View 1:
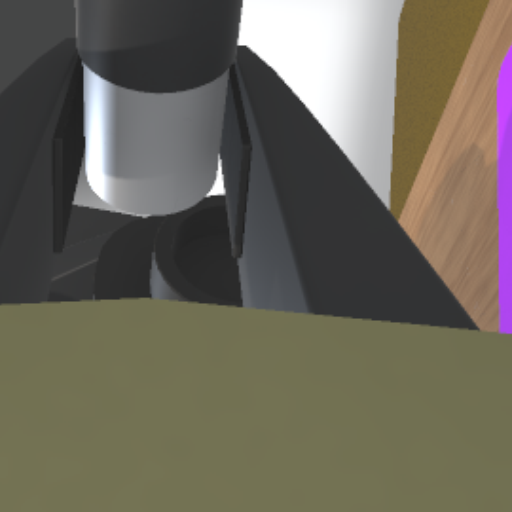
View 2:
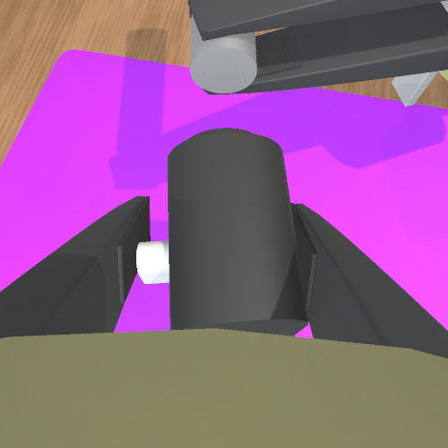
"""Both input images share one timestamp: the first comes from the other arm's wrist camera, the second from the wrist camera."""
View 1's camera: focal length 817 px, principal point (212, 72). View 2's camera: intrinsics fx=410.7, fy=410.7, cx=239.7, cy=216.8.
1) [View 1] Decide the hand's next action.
Swing the grasped cover's back end 2° right and 4° to the far side, pivoting on its leading end. Shift the grasped cover 15.9 mm left and 1.4 mm to the near side. Then slide it straight on.
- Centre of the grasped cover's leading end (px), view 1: (235, 250)
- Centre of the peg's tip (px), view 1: (152, 165)
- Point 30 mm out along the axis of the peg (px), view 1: (147, 279)
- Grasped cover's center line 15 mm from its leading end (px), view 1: (225, 304)
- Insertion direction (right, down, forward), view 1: [0.08, -0.78, -0.62]
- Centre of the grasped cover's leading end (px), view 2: (222, 153)
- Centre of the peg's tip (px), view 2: (223, 72)
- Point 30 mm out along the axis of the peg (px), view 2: (224, 152)
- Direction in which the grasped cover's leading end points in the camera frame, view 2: [-0.09, -0.91, 0.40]
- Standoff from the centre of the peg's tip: 21.0 mm
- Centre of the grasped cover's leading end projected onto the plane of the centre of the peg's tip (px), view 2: (222, 102)
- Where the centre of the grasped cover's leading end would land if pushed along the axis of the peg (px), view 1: (247, 168)
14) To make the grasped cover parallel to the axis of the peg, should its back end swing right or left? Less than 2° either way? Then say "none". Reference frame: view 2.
Left
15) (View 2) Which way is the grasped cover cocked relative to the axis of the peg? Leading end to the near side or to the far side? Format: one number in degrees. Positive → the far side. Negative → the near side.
2
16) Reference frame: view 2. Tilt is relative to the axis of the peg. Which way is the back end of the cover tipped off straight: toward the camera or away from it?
The back end is tipped toward the camera.
